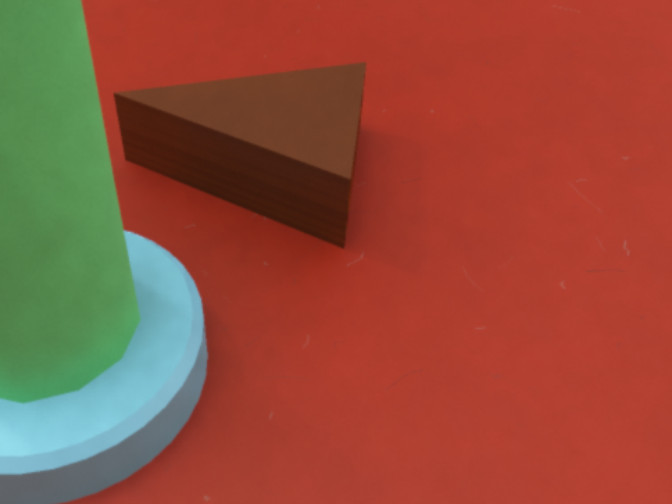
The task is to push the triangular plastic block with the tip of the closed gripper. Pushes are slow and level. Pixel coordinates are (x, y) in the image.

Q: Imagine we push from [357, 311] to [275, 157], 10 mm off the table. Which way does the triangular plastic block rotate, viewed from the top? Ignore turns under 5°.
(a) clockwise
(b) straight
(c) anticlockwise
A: c
